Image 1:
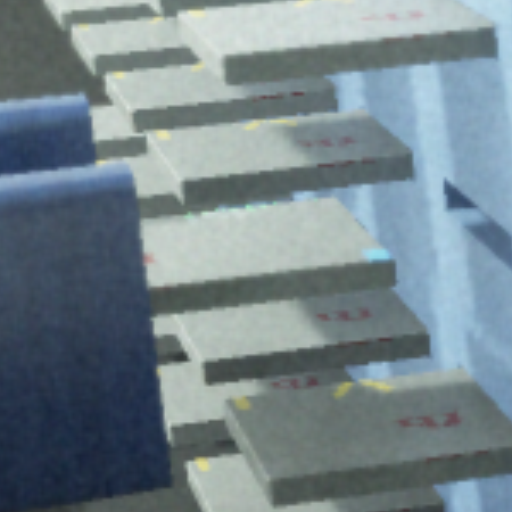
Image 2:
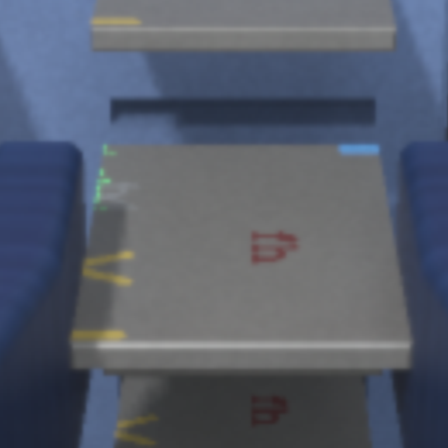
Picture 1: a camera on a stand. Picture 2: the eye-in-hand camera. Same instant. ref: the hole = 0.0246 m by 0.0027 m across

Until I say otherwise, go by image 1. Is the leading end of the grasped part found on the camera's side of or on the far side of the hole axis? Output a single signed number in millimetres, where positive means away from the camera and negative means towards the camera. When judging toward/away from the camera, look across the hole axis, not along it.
0

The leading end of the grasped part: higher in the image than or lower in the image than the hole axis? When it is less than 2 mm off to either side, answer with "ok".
ok
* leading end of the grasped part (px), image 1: (366, 239)
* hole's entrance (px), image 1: (478, 223)
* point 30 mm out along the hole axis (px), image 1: (75, 271)
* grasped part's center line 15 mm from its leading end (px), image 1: (164, 263)
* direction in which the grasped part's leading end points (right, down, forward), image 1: [0.96, -0.15, 0.22]
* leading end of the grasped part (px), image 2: (241, 155)
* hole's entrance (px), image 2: (243, 111)
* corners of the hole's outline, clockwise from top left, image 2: (109, 98), (376, 98), (375, 124), (110, 124)
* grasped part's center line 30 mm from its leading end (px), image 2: (241, 342)
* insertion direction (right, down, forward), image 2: [0.00, -0.38, 0.93]
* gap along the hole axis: 9 mm
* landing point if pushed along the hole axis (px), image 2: (241, 114)
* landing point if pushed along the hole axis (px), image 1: (477, 225)
